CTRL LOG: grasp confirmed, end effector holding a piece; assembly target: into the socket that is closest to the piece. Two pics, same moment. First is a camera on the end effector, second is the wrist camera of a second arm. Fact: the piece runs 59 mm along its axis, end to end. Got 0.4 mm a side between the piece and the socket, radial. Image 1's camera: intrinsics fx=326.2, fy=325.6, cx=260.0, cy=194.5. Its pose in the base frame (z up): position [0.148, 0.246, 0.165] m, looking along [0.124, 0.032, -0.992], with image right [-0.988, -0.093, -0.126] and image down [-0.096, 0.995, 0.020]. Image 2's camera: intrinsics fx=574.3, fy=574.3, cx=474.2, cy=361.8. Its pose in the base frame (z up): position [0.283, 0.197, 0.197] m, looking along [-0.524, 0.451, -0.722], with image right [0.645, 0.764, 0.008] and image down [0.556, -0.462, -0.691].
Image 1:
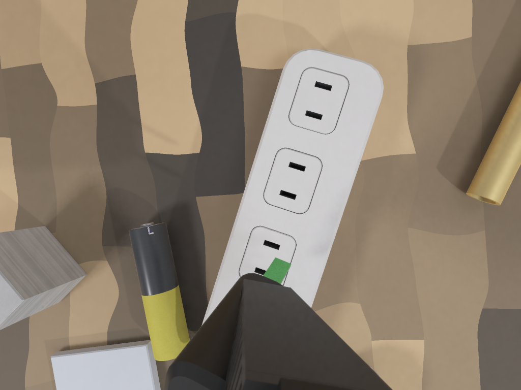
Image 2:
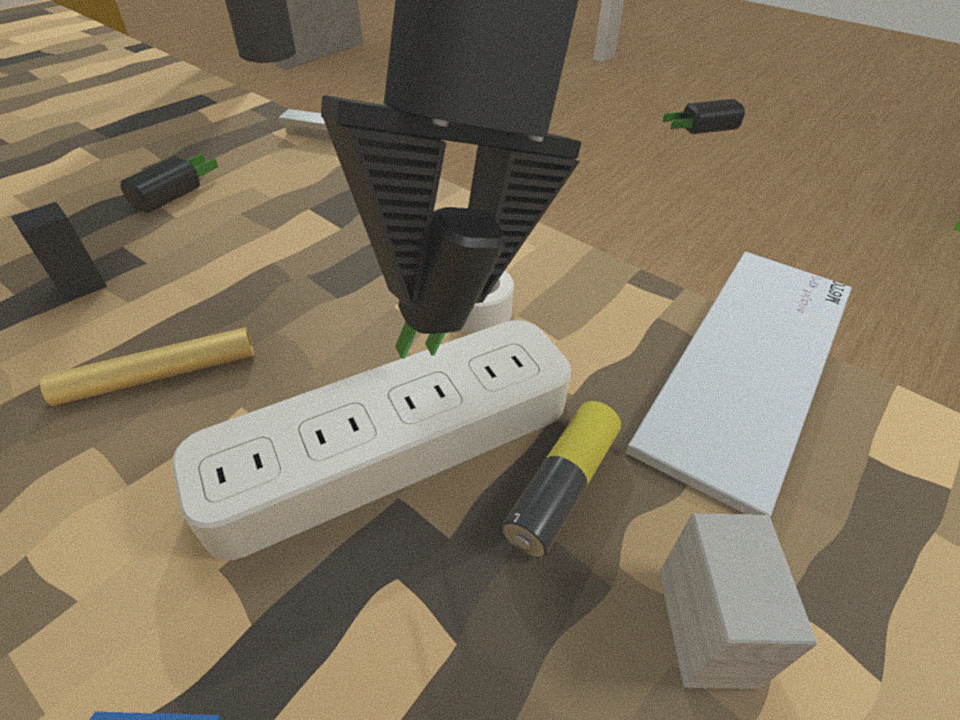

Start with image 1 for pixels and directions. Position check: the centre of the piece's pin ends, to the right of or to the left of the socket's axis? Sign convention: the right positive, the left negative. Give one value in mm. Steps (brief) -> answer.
Tip at (279, 275), socket at (267, 258)
Gap along the axis ≈ 19.0 mm
Pushed straight in, it lands at (282, 263)
Its miss has a component of 14.9 px to the right
Scale that way ≈ 2.3 px/mm
Offset = 14.9 / 2.3 = 6.5 mm
Answer: 6.5

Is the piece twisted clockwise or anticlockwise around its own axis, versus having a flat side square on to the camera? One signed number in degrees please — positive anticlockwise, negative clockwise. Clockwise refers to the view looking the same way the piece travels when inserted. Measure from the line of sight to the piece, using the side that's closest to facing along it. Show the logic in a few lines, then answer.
Across its tip, its midline runs from (271, 272) to (286, 278)
Square to the camera, that would run from (271, 271) to (286, 280)
So it's rolled about 11° anticlockwise
Answer: 11

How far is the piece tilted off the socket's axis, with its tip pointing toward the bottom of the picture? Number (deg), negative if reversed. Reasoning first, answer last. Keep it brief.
Tip at (279, 275)
50 mm back along its center line: (215, 382)
If it were straight, that would be at (263, 334)
The difference has a component of 58.7 px toward the bottom of the picture
At about 4.27 px/mm, that's 58.7 / 4.27 = 13.7 mm
Its back end leans asin(13.7 / 50) = 16° that way, so its tip points toward the top of the picture
Answer: -16

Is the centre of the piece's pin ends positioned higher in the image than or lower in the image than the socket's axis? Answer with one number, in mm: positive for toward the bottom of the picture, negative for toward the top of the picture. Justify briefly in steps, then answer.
Tip at (279, 275), socket at (267, 258)
Gap along the axis ≈ 19.0 mm
Pushed straight in, it lands at (282, 263)
Its miss has a component of 4.9 px toward the bottom of the picture
Scale that way ≈ 2.29 px/mm
Offset = 4.9 / 2.29 = 2.1 mm
Answer: 2.1
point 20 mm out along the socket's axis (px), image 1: (261, 270)
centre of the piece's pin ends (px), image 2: (414, 351)
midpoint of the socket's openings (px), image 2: (424, 396)
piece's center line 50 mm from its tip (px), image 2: (462, 245)
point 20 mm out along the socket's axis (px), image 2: (421, 361)
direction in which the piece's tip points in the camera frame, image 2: [-0.37, 0.66, 0.65]
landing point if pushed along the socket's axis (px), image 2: (417, 385)

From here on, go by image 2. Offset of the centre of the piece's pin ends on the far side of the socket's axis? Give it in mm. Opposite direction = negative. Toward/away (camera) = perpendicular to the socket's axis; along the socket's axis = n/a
6.4

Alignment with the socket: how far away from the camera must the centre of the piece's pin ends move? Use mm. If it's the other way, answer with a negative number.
-6.4
